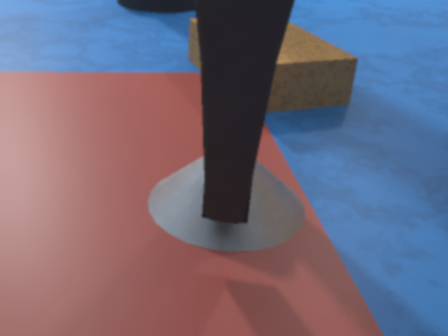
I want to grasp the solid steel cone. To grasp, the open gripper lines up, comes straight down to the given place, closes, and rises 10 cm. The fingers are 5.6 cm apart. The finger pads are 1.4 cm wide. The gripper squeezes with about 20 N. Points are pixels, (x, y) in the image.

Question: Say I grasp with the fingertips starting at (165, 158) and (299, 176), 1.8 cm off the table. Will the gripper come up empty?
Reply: Yes.
